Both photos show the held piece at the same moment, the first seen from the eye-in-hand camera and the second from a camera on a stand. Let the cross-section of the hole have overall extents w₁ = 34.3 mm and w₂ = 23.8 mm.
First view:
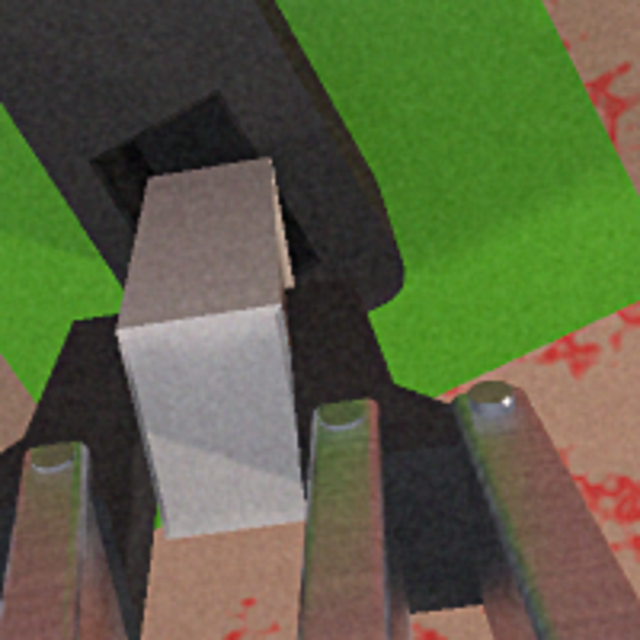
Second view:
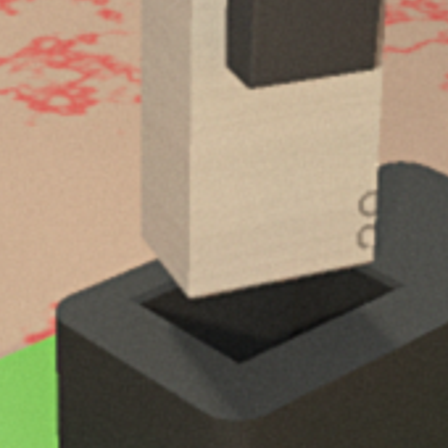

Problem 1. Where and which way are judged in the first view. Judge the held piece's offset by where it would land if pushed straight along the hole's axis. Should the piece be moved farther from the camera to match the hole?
No

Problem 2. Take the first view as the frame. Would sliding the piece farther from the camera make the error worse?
Yes

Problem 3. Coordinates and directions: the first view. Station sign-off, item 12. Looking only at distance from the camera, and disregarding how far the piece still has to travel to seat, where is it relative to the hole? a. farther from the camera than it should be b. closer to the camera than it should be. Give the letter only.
a

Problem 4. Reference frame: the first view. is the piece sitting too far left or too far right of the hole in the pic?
too far right

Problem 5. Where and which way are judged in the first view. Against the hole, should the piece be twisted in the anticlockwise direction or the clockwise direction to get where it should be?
anticlockwise

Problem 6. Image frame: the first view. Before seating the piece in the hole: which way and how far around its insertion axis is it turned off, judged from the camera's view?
clockwise 19.4°
